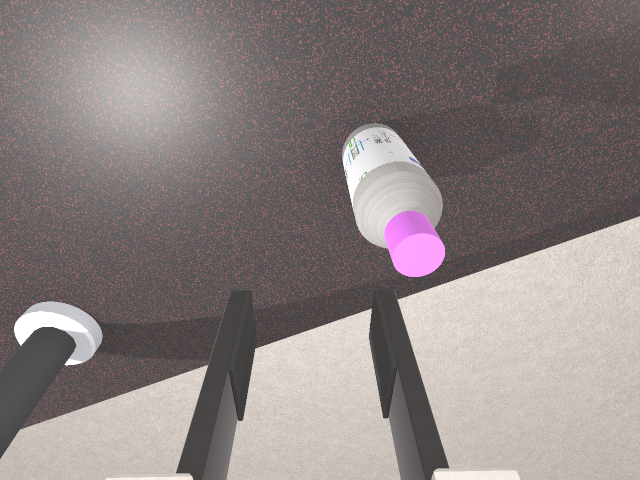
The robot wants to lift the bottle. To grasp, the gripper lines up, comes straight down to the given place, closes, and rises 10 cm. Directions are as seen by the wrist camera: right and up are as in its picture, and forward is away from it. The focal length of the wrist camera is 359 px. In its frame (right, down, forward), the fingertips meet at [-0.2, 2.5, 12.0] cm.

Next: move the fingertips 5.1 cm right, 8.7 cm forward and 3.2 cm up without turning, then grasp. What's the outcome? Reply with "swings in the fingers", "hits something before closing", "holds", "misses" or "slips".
holds
